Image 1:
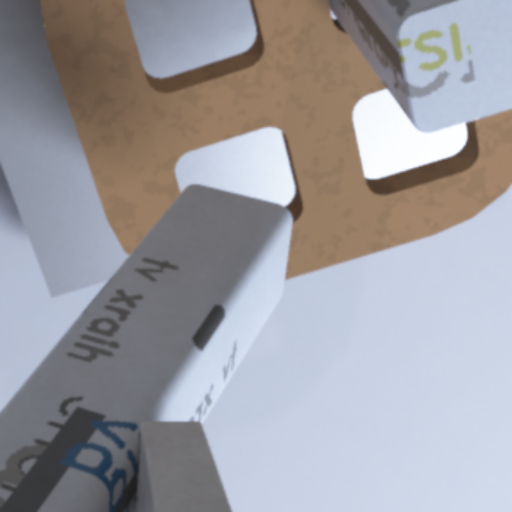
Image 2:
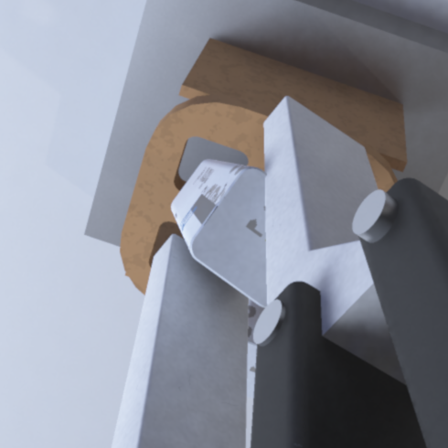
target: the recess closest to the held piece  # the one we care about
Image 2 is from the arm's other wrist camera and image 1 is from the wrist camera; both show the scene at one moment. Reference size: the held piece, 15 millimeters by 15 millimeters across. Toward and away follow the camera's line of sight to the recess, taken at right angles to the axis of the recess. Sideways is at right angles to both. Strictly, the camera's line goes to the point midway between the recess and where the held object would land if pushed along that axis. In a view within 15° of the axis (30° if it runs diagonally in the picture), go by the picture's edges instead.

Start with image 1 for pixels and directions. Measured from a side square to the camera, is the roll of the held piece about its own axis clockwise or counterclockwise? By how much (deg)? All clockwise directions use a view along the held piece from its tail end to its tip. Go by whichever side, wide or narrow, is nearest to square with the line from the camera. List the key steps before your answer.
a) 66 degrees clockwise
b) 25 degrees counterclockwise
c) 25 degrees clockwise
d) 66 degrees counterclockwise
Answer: Across its tip, its midline runs from [179, 228] to [288, 256]
Square to the camera, that would run from [186, 209] to [280, 275]
So it's rolled about 25° counterclockwise
Answer: b

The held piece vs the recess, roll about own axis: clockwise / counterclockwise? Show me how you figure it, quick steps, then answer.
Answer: Across its tip, its midline runs from [179, 228] to [288, 256]
Matched to the recess, that would run from [181, 245] to [287, 239]
So it's rolled about 19° clockwise
Answer: clockwise

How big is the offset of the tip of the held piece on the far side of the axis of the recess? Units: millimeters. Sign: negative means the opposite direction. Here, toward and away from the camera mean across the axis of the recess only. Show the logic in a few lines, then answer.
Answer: Image 1: tip at [233, 242], recess at [239, 189]
Image 2: tip at [213, 201], recess at [210, 171]
Let g be the gap along the axis, d the offset away from image 1's camera, and s the offset to the right in image 1
s ≈ -3.5 mm
In image 1 it looks 6.1 mm out along the axis: 0.49 g + 0.87 d + 0.02 s = 6.1
In image 2 it looks 3.1 mm across the axis (right is positive): -0.99 d + 0.14 s = 3.1
Solving: g = 19.0 mm, d = -3.6 mm
Answer: -3.6

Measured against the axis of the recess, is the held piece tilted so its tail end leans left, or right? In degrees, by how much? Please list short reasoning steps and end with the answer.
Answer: Tip at [233, 242]
50 mm back along its center line: [69, 471]
If it were straight, that would be at [323, 486]
The difference has a component of 233.3 px left
At about 9.8 px/mm, that's 233.3 / 9.8 = 23.8 mm
Its tail end leans asin(23.8 / 50) = 28° that way, so its tip points right
Answer: 28 degrees left
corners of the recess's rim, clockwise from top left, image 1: [170, 157], [283, 122], [306, 219], [198, 253]
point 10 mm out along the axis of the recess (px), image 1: [253, 222]
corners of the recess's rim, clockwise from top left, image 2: [188, 133], [251, 154], [232, 209], [171, 188]
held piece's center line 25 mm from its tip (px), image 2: [224, 209]
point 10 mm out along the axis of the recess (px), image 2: [203, 191]
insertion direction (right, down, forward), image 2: [0.11, -0.38, 0.92]
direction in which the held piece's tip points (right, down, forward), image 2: [-0.15, 0.05, 0.99]
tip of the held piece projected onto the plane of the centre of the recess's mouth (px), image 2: [227, 163]
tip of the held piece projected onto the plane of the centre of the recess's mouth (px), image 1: [209, 177]
